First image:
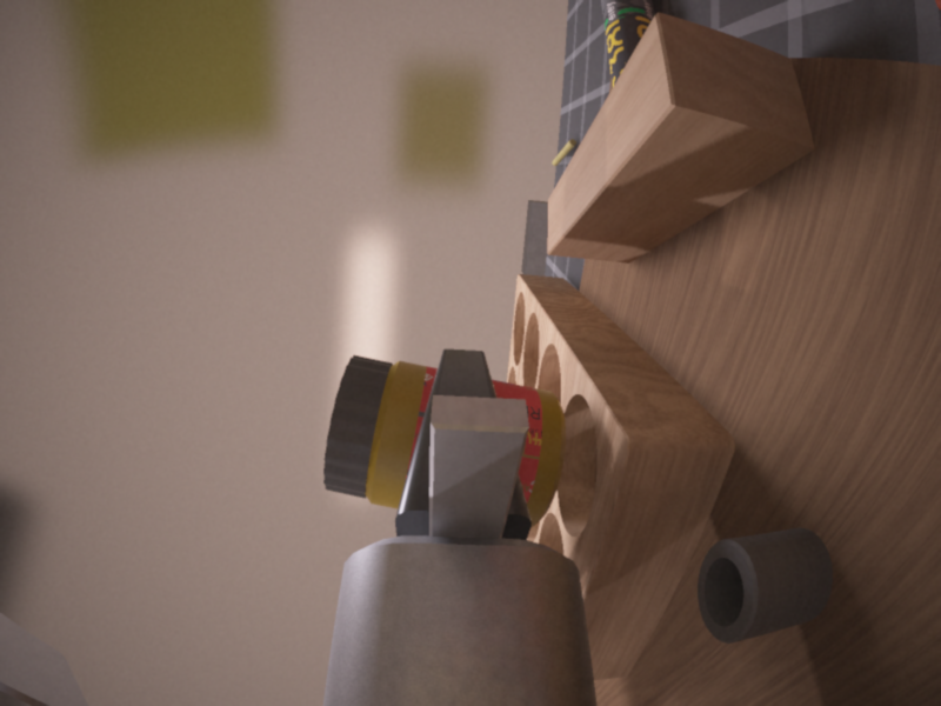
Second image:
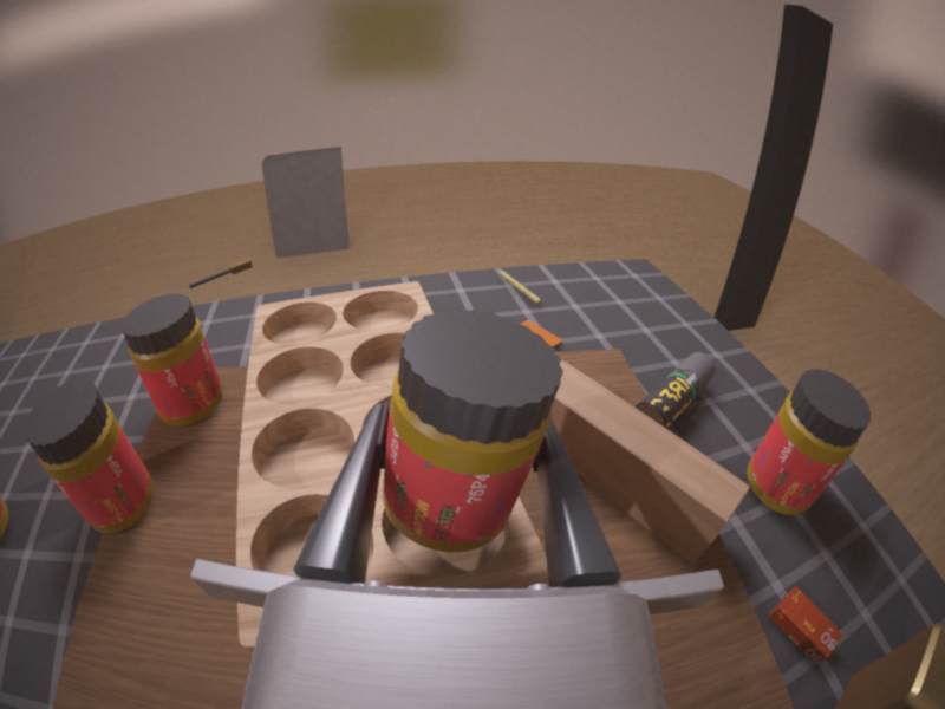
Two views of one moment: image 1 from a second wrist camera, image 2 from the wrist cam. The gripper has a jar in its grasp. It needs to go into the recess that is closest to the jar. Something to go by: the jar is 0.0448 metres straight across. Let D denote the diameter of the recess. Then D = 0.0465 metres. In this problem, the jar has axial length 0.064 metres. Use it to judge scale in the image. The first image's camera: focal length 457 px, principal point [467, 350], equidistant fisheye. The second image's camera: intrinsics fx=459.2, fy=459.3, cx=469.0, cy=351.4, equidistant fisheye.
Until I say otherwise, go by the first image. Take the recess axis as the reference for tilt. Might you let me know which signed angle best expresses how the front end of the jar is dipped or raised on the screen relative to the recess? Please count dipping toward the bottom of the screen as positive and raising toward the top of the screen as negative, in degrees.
+7.4°
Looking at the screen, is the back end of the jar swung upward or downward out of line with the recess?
upward
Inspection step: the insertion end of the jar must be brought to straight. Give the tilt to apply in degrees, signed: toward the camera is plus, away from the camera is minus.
5.6°
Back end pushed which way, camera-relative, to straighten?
Away from the camera.
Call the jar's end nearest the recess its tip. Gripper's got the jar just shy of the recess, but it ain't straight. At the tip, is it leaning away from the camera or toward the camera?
Away
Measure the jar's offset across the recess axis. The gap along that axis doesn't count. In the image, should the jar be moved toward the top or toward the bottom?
Bottom
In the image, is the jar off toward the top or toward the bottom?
Top
